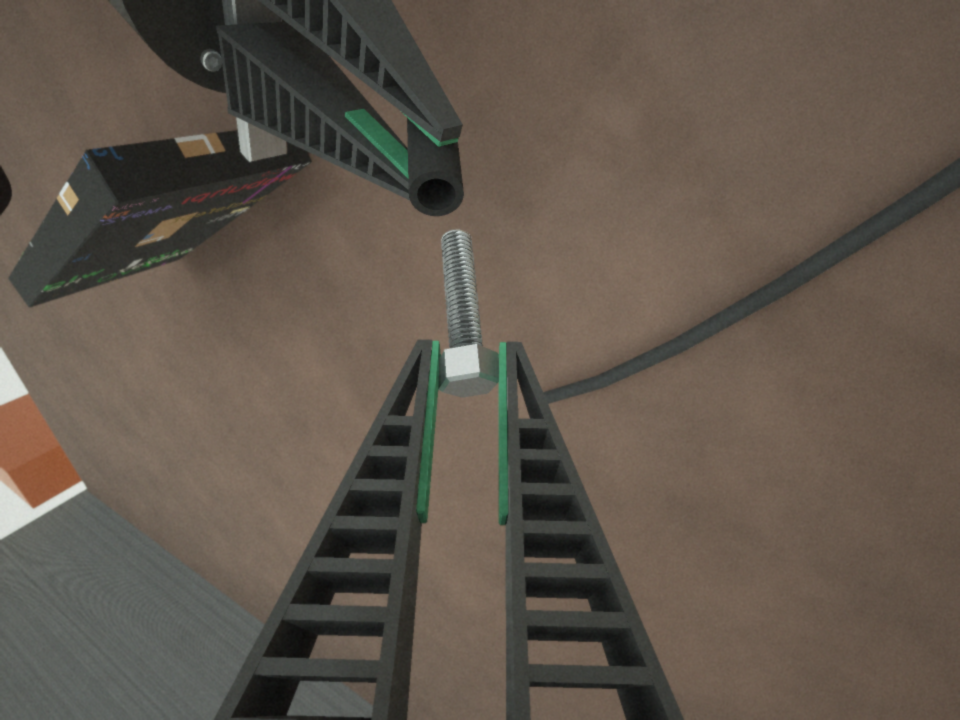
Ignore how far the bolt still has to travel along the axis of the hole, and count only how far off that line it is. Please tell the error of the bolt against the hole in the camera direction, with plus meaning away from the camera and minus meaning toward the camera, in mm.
+5.9 mm

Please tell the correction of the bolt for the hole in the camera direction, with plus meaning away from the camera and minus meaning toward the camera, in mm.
-5.9 mm

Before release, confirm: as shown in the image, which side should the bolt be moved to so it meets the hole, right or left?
Left

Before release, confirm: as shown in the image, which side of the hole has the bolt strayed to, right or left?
Right

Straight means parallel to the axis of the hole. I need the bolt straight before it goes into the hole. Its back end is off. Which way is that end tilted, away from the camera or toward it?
Away from the camera.

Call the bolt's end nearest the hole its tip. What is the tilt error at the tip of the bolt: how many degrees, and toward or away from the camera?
8° toward the camera

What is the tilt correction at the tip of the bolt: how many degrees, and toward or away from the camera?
8° away from the camera
